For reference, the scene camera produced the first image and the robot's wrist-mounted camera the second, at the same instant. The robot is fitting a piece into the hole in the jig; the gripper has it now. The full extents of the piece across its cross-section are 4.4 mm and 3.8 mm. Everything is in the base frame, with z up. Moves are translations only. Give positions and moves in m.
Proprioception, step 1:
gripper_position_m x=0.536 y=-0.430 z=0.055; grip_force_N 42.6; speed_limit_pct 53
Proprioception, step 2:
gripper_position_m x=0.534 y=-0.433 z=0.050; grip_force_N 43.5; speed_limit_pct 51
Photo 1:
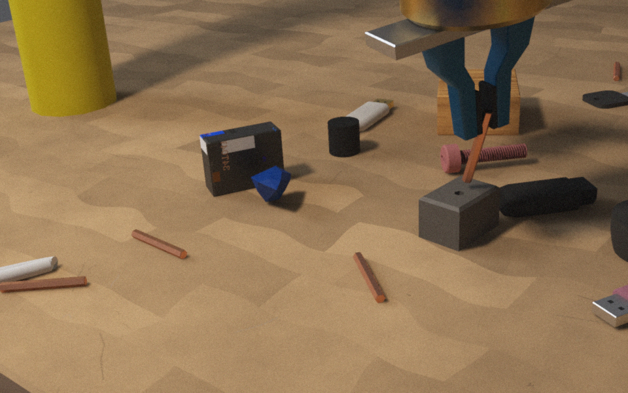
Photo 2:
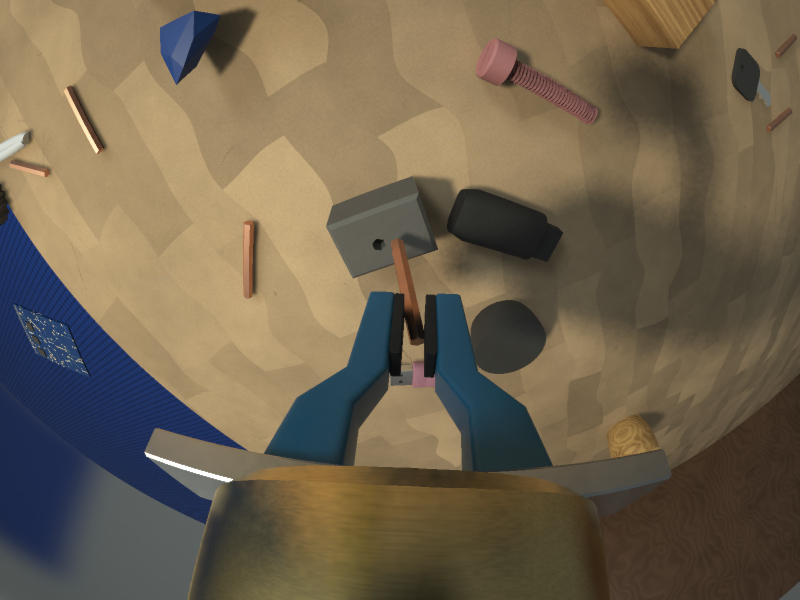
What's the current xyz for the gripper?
x=0.534 y=-0.433 z=0.050
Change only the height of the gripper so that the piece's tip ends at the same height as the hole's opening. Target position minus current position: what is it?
x=0.000 y=0.000 z=-0.004
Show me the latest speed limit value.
51%
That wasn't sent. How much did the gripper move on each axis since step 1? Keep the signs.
x=-0.002 y=-0.003 z=-0.005
